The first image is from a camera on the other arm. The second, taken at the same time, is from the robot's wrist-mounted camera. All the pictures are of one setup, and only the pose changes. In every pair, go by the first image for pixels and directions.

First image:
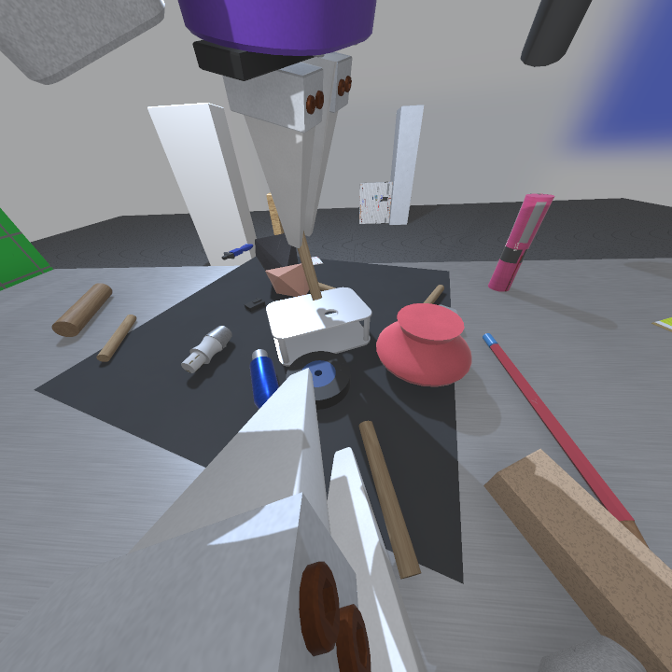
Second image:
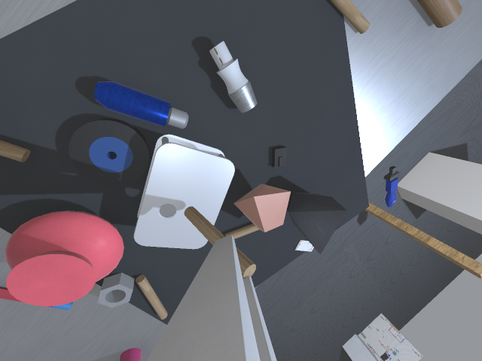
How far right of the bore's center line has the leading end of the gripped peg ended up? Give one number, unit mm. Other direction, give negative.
-11

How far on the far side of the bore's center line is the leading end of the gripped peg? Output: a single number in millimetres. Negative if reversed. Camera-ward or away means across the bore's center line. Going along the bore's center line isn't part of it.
11

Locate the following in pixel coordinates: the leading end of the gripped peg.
x=317, y=298

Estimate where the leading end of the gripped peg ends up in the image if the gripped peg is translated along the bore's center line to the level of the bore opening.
x=318, y=306

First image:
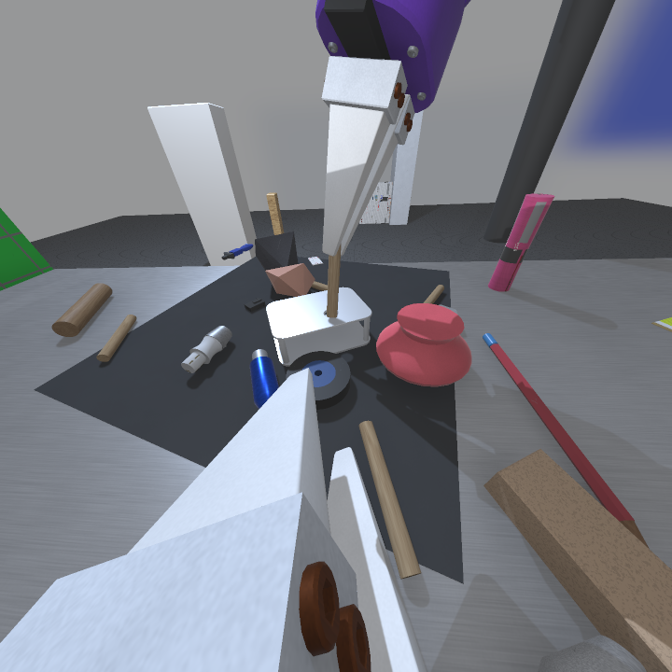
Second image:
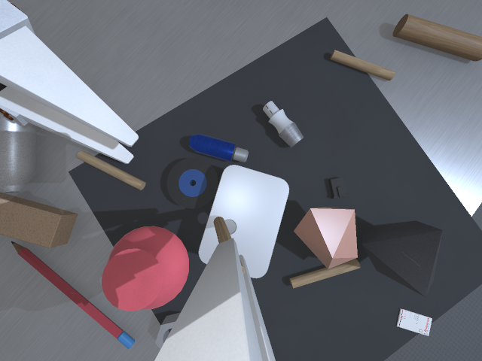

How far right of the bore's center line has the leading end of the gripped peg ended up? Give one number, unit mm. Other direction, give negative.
1

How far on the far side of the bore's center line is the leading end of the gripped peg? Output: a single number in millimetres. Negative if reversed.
-9

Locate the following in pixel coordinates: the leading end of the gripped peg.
x=331, y=316

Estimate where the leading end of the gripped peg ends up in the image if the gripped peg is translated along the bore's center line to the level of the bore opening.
x=332, y=319

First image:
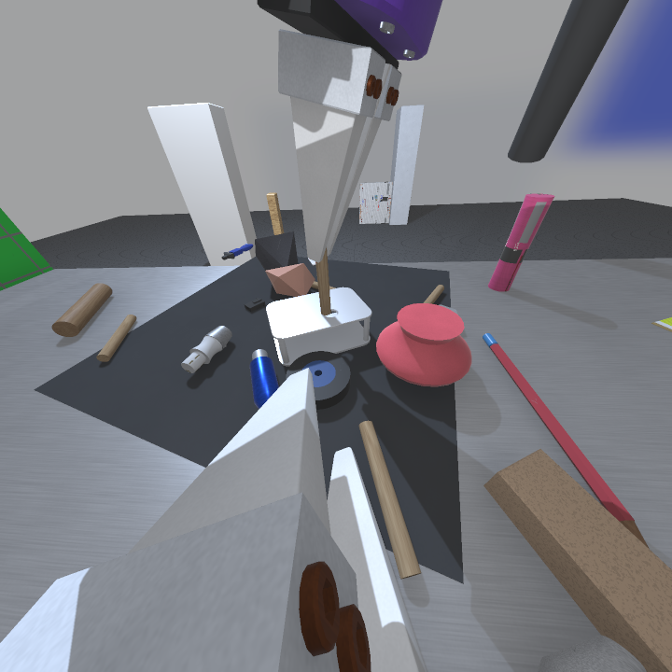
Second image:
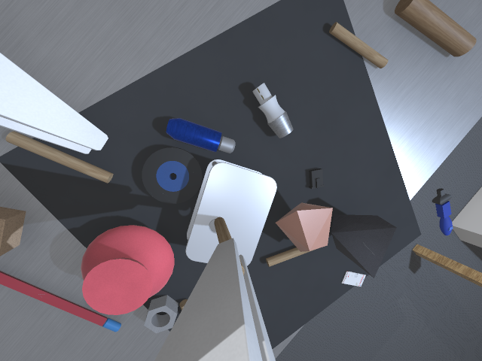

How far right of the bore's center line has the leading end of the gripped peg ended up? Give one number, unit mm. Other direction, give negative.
-4

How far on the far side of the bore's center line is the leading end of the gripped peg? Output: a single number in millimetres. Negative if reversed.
0

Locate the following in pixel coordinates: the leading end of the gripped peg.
x=326, y=312

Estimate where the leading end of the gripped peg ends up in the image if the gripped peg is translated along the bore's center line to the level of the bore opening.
x=326, y=313

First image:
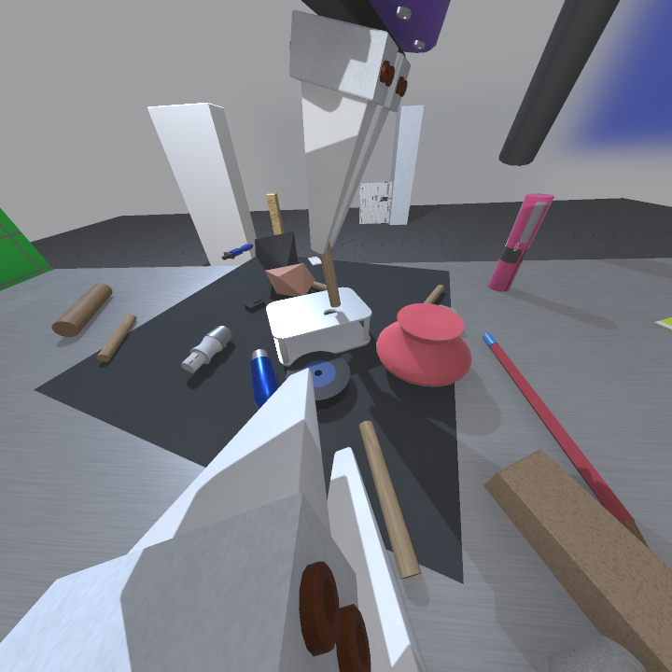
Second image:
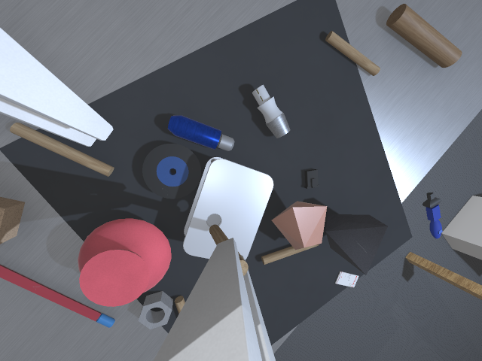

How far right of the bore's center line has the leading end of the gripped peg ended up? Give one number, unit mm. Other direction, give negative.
4

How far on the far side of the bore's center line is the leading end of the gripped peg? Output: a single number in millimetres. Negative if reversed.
3

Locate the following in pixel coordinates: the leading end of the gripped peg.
x=335, y=304

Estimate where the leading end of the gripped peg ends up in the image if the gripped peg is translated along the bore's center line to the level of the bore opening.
x=335, y=310

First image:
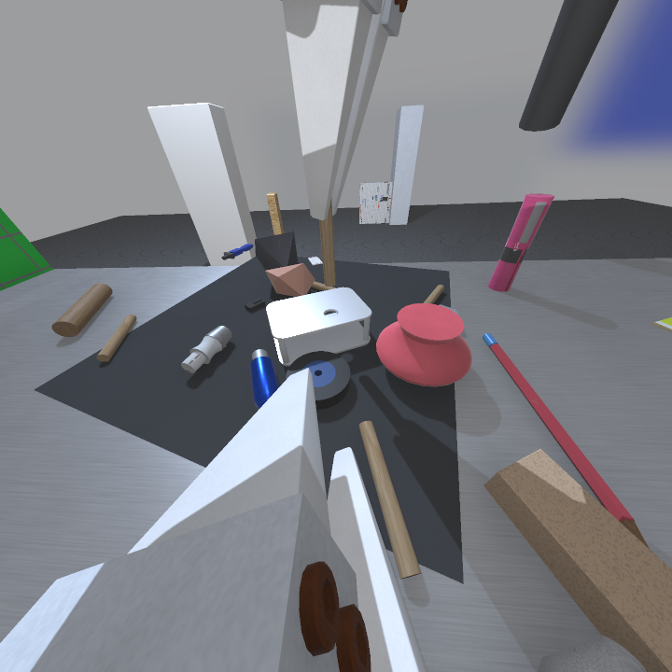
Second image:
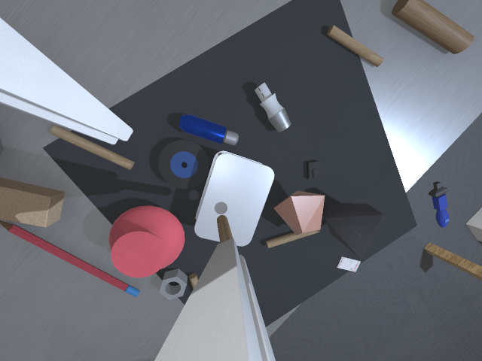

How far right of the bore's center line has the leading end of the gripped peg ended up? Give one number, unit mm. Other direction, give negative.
1

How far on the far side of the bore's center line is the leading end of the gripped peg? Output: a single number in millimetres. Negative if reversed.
-1

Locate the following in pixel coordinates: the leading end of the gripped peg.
x=330, y=284

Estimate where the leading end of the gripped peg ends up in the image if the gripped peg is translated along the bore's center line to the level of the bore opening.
x=332, y=313
